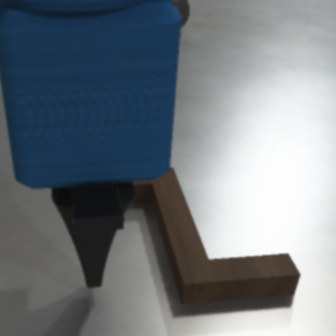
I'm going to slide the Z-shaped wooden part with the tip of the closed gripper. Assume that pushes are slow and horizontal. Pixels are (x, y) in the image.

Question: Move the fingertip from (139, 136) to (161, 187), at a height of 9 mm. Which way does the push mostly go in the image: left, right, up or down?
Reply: down

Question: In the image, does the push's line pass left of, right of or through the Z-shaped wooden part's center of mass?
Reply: Through it

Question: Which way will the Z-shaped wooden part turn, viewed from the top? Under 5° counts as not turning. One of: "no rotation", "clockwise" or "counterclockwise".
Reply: no rotation
